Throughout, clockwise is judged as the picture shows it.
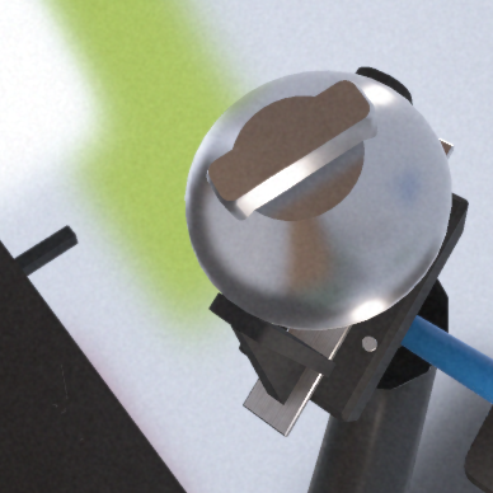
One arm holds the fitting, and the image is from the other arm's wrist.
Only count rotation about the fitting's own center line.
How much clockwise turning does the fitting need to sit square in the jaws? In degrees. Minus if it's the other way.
-27
